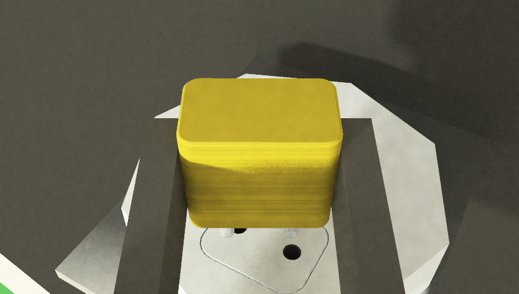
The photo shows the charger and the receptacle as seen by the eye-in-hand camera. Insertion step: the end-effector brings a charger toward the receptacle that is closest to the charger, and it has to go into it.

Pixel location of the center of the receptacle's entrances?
(264, 239)

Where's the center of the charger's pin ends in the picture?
(259, 232)

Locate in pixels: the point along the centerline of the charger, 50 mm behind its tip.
(259, 108)

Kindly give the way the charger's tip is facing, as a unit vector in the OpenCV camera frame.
[0.00, 0.68, 0.73]

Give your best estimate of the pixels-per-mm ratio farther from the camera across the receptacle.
2.7

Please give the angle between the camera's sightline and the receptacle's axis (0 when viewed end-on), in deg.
34°

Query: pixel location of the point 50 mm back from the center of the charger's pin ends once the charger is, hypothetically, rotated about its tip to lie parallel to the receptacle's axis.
(263, 106)

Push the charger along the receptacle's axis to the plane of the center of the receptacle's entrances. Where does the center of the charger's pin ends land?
(258, 248)

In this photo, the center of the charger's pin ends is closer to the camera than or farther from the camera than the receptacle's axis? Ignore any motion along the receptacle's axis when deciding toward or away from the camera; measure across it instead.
Closer

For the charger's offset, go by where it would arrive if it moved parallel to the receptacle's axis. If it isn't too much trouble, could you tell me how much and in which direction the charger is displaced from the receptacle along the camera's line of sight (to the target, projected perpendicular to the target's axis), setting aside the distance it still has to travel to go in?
3.7 mm toward the camera

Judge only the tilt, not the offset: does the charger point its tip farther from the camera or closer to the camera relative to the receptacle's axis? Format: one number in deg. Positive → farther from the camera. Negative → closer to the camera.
1

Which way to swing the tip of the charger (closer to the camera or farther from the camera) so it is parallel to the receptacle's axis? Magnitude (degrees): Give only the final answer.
Closer, 1°

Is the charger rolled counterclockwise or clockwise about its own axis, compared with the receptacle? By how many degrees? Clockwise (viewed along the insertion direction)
Counterclockwise, 29°

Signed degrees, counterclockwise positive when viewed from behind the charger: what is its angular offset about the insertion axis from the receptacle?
+29

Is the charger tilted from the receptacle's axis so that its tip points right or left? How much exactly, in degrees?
Right, 1°

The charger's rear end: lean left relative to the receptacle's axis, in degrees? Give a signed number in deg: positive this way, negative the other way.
1
